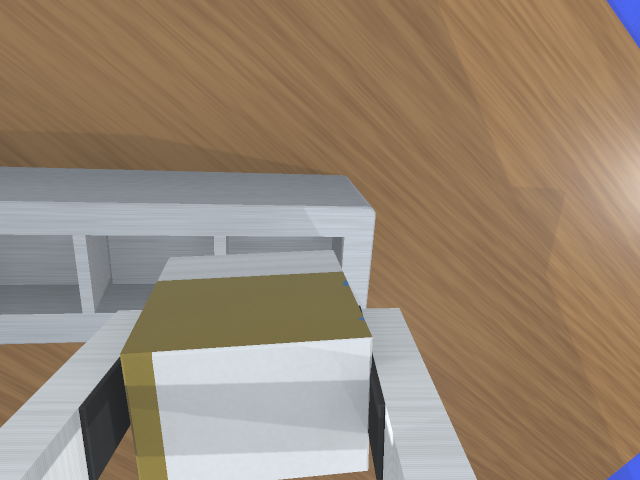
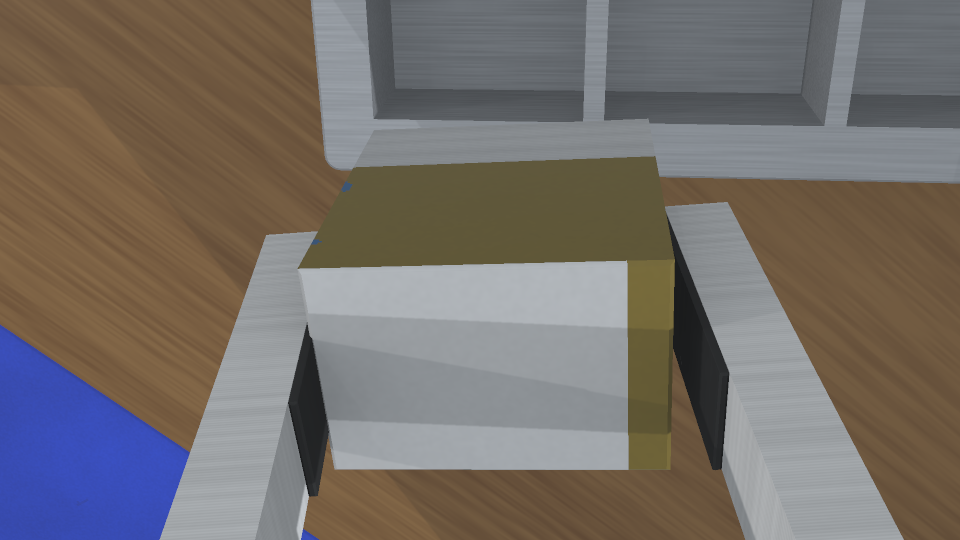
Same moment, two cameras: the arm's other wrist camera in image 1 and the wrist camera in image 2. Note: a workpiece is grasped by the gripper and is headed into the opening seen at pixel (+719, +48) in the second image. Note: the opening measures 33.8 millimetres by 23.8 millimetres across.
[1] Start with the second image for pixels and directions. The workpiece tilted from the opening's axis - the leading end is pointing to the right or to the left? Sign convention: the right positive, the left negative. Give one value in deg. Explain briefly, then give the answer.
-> Leading end at (514, 209)
30 mm back along its center line: (495, 339)
If it were straight, that would be at (491, 327)
The difference has a component of 4.5 px to the right
At about 10.46 px/mm, that's 4.5 / 10.46 = 0.4 mm
Its back end leans asin(0.4 / 30) = 1° that way, so its leading end points to the left
=> -1
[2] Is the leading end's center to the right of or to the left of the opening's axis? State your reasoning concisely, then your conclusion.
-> Leading end at (514, 209), opening at (719, 48)
Gap along the axis ≈ 38.9 mm
Pushed straight in, it lands at (532, 118)
Its miss has a component of 181.9 px to the left
Scale that way ≈ 6.5 px/mm
Offset = 181.9 / 6.5 = 28.0 mm
=> left
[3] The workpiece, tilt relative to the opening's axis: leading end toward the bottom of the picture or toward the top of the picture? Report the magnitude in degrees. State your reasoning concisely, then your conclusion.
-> Leading end at (514, 209)
30 mm back along its center line: (495, 339)
If it were straight, that would be at (491, 327)
The difference has a component of 12.1 px toward the bottom of the picture
At about 9.17 px/mm, that's 12.1 / 9.17 = 1.3 mm
Its back end leans asin(1.3 / 30) = 2° that way, so its leading end points toward the top of the picture
=> up, 2°
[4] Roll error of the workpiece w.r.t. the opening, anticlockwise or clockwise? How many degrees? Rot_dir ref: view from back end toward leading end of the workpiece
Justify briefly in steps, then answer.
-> Across its leading end, its midline runs from (385, 213) to (647, 205)
Matched to the opening, that would run from (385, 206) to (647, 212)
So it's rolled about 3° anticlockwise
=> anticlockwise, 3°
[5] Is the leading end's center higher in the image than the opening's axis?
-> no
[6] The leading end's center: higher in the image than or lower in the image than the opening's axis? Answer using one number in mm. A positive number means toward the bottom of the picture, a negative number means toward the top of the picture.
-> 11.8
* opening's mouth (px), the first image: (153, 275)
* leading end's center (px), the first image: (255, 303)
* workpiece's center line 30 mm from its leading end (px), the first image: (254, 391)
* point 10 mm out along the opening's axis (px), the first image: (146, 291)
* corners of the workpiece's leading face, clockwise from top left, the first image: (169, 256), (332, 249), (332, 345), (180, 355)
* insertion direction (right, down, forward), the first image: [-0.13, -0.35, 0.93]
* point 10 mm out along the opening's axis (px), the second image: (728, 64)
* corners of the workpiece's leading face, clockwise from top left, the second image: (374, 128), (648, 117), (647, 285), (396, 290)
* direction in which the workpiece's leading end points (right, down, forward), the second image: [0.09, -0.47, 0.88]
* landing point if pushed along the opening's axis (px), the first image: (254, 238)
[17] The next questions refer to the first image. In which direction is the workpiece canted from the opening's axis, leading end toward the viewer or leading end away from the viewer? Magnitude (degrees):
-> away, 2°
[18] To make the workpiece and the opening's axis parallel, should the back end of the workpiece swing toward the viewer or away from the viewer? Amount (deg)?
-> away, 2°
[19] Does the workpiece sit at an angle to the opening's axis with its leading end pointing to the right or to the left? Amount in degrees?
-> right, 1°
